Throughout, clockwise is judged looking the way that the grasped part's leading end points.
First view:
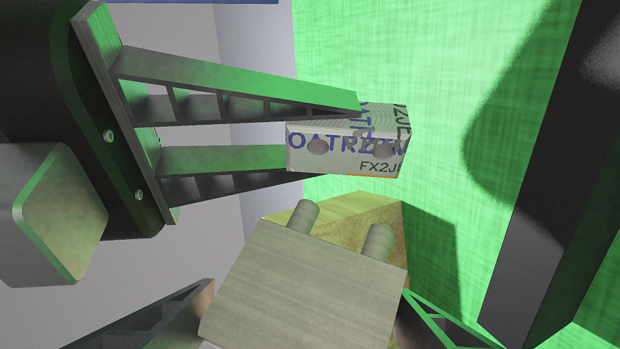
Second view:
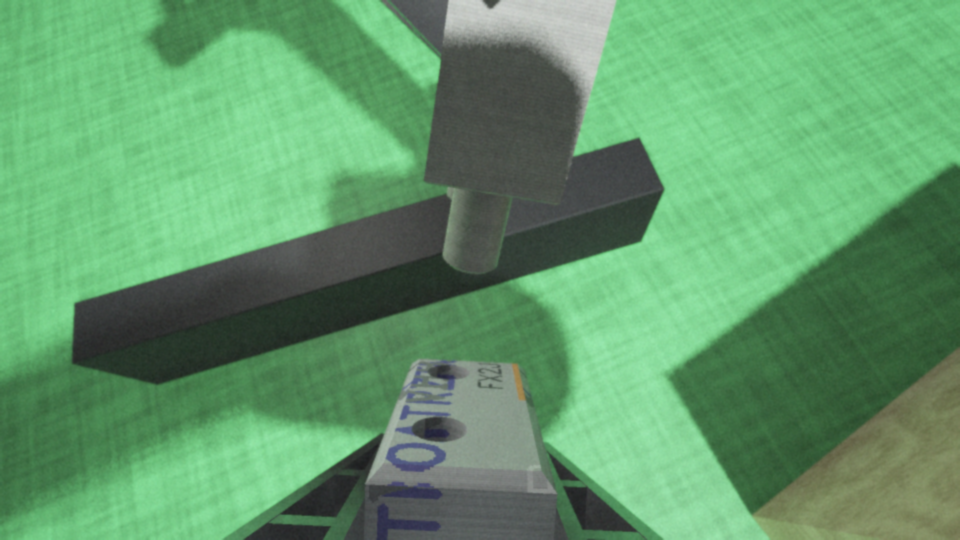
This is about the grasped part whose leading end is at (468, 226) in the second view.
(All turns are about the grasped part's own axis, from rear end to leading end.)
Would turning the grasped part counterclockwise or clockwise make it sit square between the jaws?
Clockwise

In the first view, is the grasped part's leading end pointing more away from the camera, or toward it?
Away

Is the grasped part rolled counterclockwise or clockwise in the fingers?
Counterclockwise
